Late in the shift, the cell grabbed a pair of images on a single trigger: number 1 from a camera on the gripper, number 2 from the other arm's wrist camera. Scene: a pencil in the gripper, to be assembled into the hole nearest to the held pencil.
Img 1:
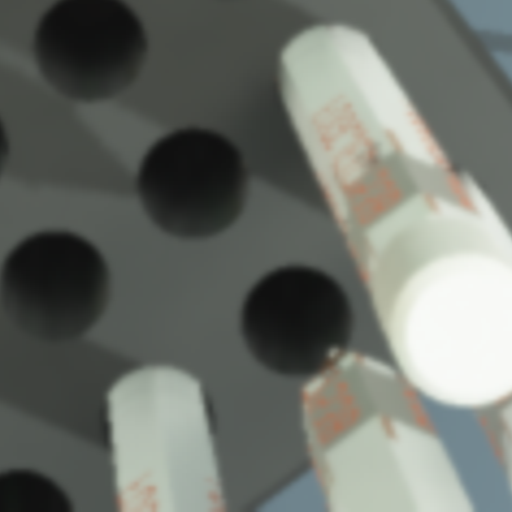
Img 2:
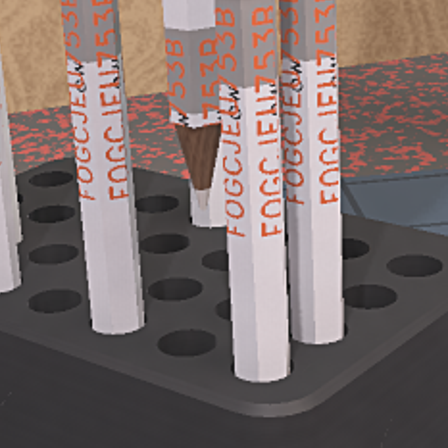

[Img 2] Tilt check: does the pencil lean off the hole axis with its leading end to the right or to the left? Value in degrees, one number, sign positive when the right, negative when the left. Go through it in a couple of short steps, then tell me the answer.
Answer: Leading end at (203, 209)
30 mm back along its center line: (194, 47)
If it were straight, that would be at (193, 47)
The difference has a component of 1.5 px to the right
At about 5.82 px/mm, that's 1.5 / 5.82 = 0.3 mm
Its rear end leans asin(0.3 / 30) = 1° that way, so its leading end points to the left
Answer: -1
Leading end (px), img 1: (335, 355)
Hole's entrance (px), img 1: (296, 320)
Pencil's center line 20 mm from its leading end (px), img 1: (363, 423)
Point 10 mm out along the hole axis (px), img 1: (306, 350)
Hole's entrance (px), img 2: (187, 342)
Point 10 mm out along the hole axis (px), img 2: (183, 294)
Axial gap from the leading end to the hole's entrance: 26.6 mm
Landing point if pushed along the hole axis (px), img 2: (211, 341)
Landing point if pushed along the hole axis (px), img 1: (306, 276)
